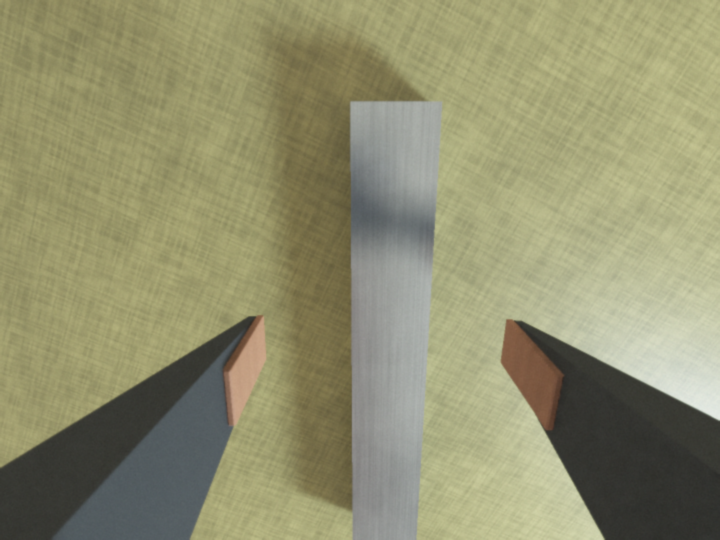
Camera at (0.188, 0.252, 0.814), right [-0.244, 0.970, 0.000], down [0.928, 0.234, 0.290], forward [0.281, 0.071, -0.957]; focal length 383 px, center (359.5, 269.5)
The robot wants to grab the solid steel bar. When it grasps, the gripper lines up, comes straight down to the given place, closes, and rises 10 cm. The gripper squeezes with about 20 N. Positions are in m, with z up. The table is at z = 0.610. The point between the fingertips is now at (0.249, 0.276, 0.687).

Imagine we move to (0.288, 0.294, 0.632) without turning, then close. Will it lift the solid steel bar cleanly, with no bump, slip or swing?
No
